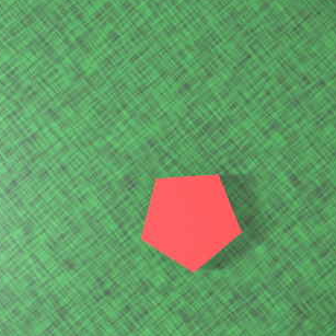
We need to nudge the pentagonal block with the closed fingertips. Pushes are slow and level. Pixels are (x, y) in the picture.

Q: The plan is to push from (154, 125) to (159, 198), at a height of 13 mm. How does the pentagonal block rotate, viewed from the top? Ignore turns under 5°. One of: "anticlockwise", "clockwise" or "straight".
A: anticlockwise
